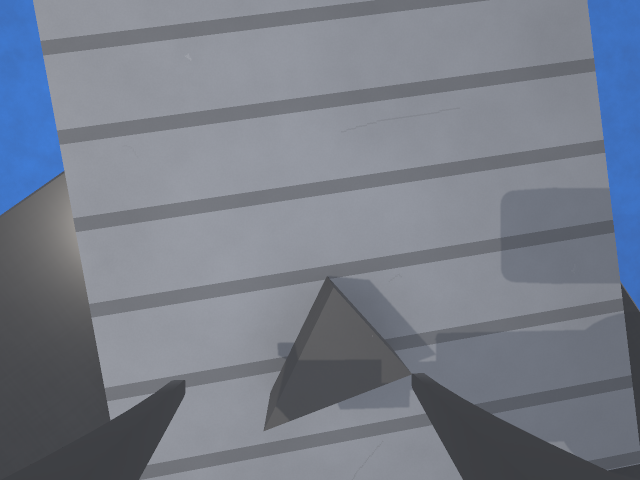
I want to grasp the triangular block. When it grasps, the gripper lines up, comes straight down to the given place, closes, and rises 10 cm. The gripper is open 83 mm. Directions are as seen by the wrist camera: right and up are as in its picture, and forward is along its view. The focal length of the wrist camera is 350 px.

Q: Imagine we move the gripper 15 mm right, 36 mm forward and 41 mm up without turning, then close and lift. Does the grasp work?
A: No
